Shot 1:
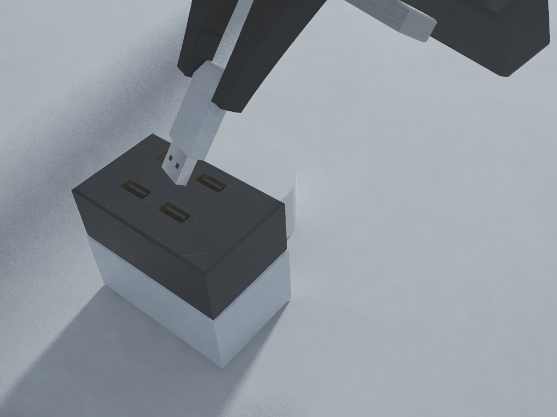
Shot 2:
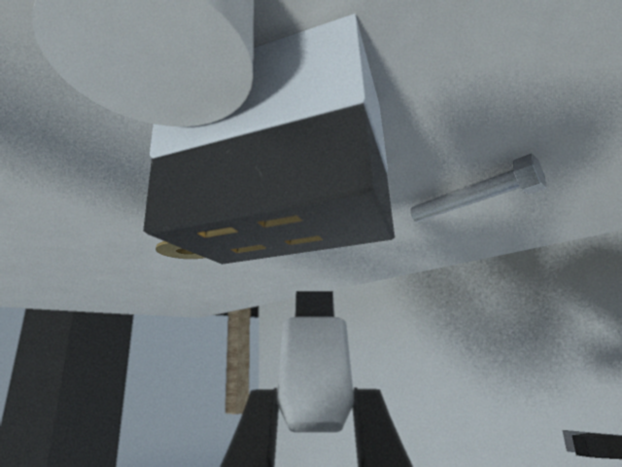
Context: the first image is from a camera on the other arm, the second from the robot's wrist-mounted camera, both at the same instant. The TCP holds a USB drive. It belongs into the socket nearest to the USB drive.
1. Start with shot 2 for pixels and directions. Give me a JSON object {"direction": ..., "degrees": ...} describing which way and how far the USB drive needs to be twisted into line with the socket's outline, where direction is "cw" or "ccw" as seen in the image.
{"direction": "ccw", "degrees": 20}
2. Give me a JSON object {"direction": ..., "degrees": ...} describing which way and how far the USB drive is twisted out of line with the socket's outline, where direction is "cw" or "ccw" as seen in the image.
{"direction": "cw", "degrees": 20}
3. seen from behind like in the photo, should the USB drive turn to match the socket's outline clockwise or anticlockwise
anticlockwise
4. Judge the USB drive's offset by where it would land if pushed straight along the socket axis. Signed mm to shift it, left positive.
2.9 mm
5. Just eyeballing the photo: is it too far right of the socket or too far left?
It's too far right.
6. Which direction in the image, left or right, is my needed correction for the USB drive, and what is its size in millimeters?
Left, 2.9 mm
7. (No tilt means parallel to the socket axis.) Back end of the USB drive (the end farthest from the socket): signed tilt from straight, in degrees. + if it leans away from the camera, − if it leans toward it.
-34°
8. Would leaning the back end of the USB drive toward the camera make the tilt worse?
Yes
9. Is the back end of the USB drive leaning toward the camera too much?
Yes
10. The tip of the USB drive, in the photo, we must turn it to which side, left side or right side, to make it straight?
left
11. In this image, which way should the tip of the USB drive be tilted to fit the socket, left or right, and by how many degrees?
Left, 2 degrees
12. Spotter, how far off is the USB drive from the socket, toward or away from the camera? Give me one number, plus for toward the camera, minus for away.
+1.5 mm
